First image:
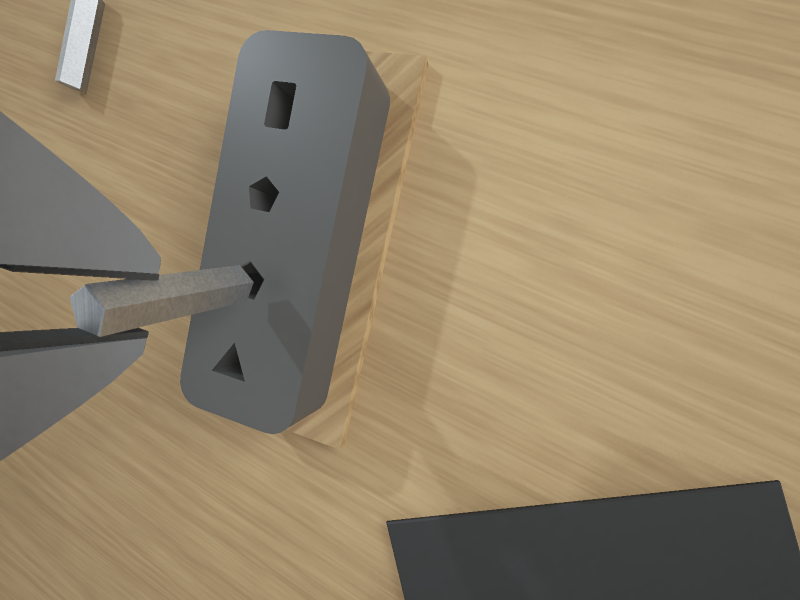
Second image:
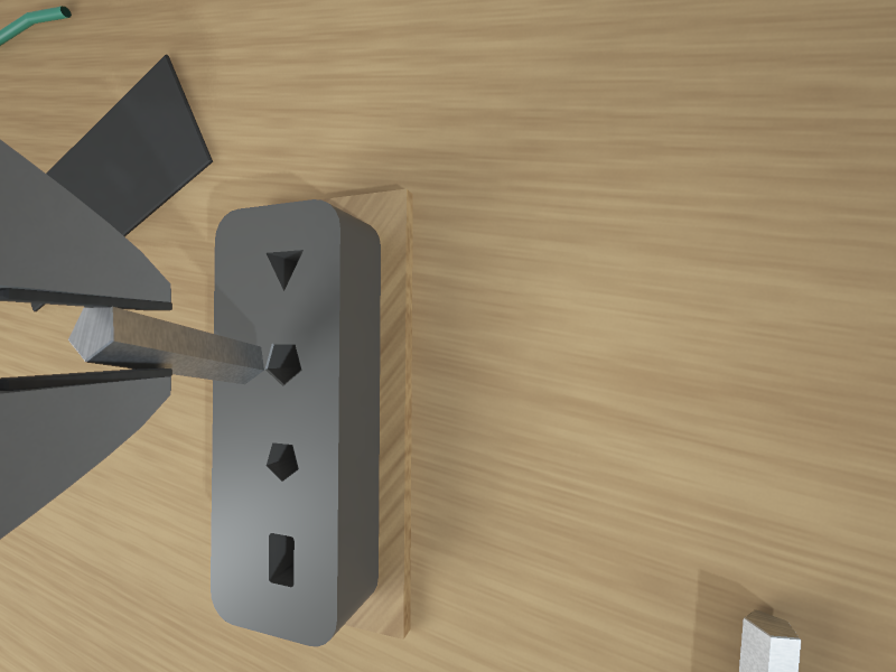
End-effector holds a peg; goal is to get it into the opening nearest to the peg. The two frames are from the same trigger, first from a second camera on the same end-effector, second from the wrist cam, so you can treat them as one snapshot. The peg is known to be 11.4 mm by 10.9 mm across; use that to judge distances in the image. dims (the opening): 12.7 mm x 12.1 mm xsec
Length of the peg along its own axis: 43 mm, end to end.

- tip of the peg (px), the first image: [239, 283]
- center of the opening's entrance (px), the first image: [246, 281]
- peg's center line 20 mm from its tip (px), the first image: [182, 294]
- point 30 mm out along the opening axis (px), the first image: [170, 278]
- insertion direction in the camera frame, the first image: [0.26, -0.02, 0.97]
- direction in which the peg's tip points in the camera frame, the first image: [0.36, -0.18, 0.91]
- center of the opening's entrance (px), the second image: [283, 362]
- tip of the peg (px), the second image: [248, 363]
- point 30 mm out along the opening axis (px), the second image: [193, 367]
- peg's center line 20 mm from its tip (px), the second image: [190, 351]
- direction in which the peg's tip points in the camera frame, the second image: [0.24, 0.20, 0.95]
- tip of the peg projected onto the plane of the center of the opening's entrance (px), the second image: [271, 362]
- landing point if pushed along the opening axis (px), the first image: [257, 284]

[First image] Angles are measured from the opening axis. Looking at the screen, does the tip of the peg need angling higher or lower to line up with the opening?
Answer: Lower

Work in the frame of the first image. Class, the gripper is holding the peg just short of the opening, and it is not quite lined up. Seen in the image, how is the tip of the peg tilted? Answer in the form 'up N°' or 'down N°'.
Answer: up 10°

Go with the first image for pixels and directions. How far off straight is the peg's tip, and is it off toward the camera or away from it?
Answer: 6°, toward the camera

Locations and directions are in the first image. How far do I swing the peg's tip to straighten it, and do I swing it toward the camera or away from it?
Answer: 6°, away from the camera

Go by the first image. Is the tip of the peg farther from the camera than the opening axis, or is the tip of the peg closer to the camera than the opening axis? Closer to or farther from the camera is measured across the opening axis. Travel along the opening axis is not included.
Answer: closer

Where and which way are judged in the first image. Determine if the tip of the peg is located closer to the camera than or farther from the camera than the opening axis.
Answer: closer

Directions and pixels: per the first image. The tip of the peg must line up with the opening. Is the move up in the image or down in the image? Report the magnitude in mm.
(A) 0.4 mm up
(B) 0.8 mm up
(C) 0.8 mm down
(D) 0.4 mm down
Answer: B

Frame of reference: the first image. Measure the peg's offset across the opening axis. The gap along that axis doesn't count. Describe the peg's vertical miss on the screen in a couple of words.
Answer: Too far down

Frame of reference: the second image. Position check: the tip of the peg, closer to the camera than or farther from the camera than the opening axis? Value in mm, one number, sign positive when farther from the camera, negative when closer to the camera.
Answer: +4.5
